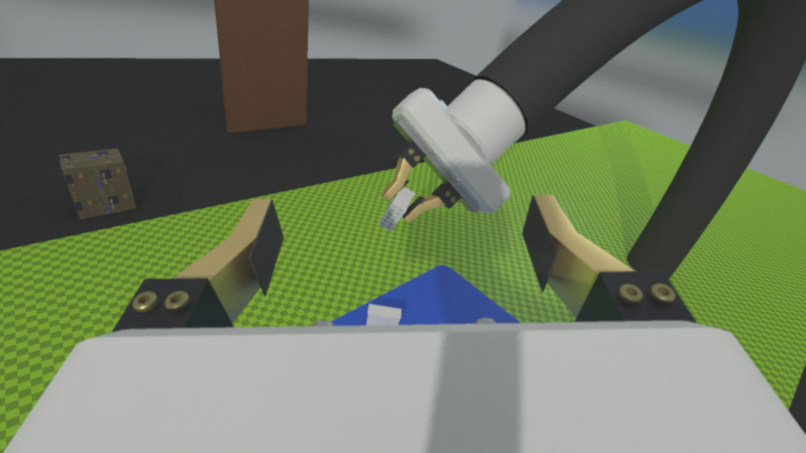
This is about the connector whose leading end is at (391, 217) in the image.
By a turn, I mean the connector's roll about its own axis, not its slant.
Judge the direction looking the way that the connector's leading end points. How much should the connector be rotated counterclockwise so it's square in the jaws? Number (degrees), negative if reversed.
18
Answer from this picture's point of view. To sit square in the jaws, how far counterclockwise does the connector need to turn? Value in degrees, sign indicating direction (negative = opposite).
-18
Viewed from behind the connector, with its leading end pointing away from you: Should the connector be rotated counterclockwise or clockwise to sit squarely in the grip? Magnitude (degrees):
Counterclockwise, 18 degrees
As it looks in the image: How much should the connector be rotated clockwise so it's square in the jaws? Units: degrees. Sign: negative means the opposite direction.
18
